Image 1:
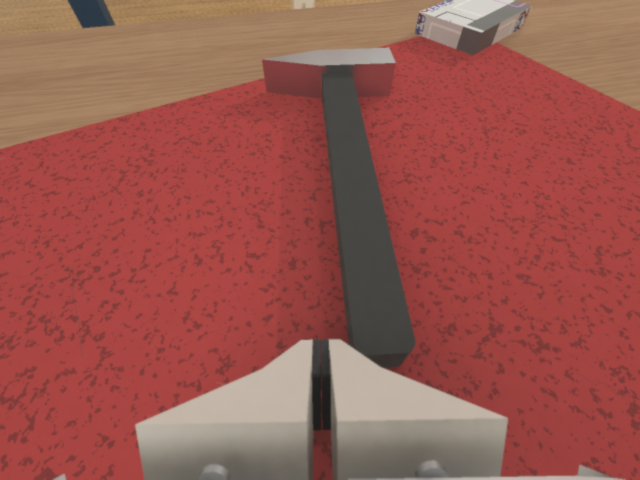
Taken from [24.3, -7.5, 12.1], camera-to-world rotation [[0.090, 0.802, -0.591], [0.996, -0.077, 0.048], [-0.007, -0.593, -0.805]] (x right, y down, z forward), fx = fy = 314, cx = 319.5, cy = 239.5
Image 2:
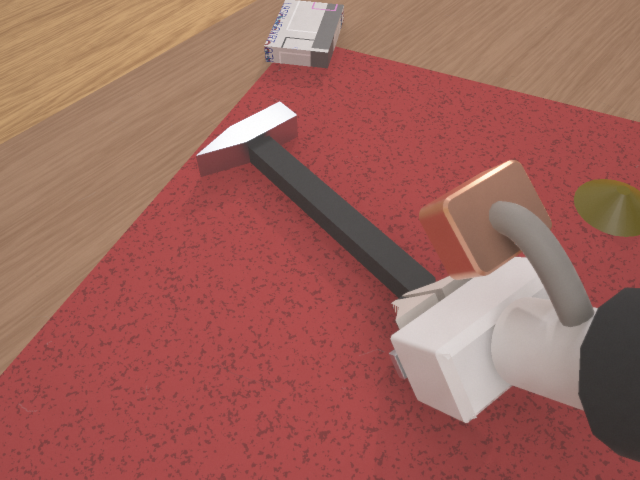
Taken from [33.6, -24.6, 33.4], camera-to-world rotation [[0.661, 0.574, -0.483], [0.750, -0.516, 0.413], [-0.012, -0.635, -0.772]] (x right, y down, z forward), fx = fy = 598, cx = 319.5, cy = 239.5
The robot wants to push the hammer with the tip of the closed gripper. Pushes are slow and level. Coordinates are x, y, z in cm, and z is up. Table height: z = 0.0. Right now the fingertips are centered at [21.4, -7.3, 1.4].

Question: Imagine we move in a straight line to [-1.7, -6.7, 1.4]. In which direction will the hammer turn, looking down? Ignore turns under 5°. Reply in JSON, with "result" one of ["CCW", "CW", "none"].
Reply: {"result": "CW"}

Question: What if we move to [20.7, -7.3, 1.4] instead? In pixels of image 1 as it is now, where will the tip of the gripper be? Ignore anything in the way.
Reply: [319, 343]

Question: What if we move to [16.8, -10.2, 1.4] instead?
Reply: [241, 254]

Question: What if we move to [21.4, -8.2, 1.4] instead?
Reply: [292, 366]

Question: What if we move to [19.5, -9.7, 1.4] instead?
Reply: [249, 315]
